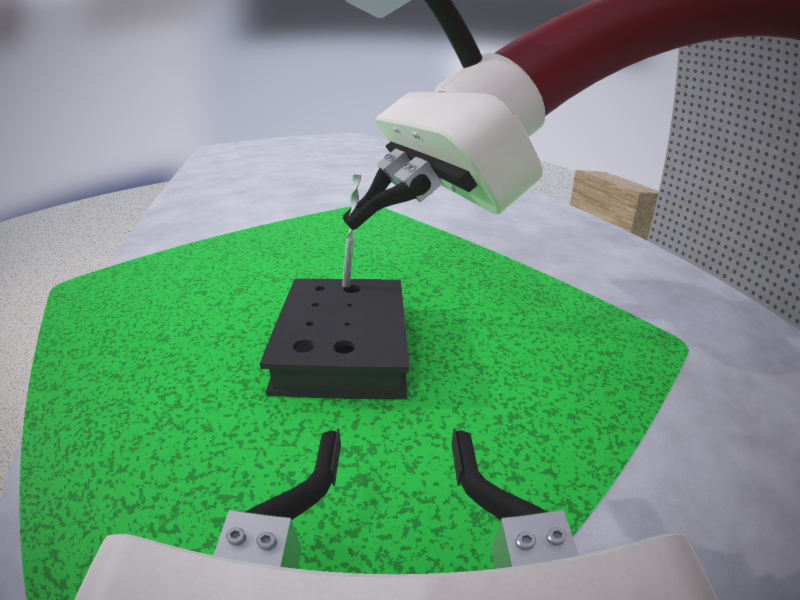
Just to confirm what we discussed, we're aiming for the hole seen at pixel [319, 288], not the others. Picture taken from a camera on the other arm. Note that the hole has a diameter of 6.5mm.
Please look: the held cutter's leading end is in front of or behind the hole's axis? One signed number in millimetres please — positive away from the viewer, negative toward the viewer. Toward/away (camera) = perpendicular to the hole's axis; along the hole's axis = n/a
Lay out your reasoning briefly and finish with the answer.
Lower end at [346, 286], hole at [319, 288]
Gap along the axis ≈ 0.4 mm
Pushed straight in, it lands at [346, 286]
Its miss has a component of 0.3 px away from the viewer
Scale that way ≈ 0.73 px/mm
Offset = 0.3 / 0.73 = 0.4 mm
So: 0.4
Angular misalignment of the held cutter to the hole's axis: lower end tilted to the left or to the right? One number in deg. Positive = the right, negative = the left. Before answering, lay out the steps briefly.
Lower end at [346, 286]
50 mm back along its center line: [353, 210]
If it were straight, that would be at [344, 210]
The difference has a component of 9.2 px to the right
At about 1.7 px/mm, that's 9.2 / 1.7 = 5.4 mm
Its upper end leans asin(5.4 / 50) = 6° that way, so its lower end points to the left
So: -6
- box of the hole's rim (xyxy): [314, 286, 325, 290]
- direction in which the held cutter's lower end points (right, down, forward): [-0.14, 0.88, 0.46]
